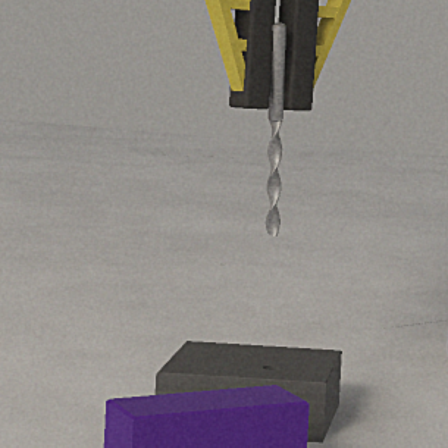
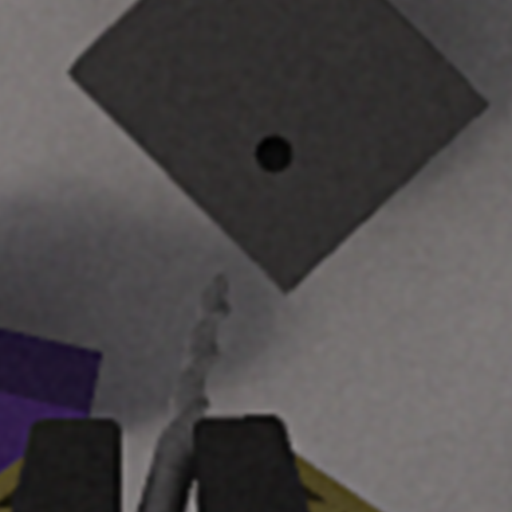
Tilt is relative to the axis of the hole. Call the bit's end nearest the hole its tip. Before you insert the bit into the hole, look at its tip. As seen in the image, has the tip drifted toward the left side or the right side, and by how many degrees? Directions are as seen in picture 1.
The right side, 1.5 degrees
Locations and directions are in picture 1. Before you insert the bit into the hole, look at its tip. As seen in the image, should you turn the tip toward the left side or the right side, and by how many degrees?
The left side, 1.5 degrees
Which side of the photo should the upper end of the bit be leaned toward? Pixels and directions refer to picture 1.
The right.
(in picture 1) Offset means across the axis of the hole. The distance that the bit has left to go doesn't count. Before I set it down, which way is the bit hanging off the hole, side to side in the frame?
Left
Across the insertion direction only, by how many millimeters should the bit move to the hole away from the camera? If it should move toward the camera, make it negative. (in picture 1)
+10.2 mm
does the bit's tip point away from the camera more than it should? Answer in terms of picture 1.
yes
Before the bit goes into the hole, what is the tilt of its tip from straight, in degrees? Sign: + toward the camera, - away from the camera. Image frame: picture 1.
-10.3°
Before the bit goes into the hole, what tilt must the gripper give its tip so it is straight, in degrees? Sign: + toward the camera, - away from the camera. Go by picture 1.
+10.3°
